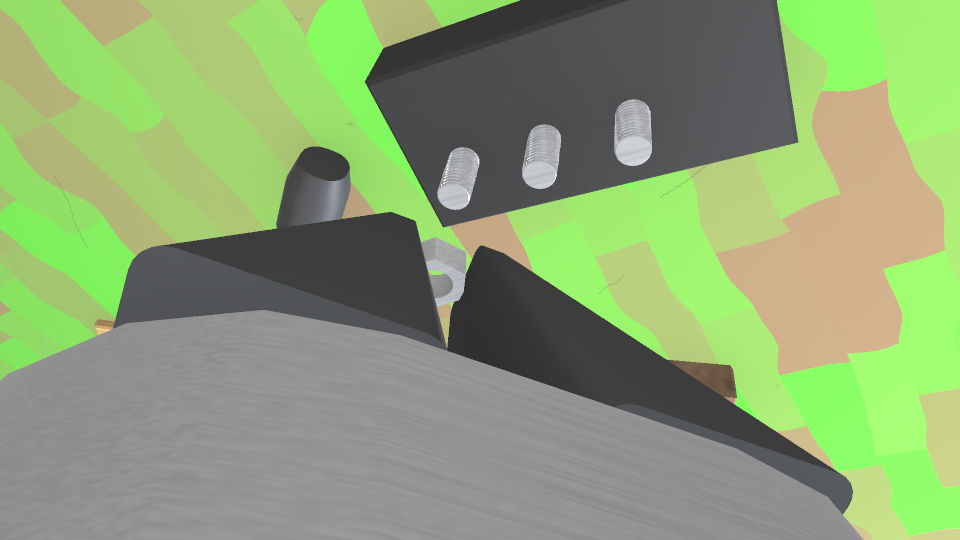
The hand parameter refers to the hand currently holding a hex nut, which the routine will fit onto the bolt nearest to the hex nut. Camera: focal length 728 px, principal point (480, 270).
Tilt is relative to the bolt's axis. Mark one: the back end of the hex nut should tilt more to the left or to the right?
left
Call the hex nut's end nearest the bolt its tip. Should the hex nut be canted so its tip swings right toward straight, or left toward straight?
Right
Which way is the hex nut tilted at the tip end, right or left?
Left
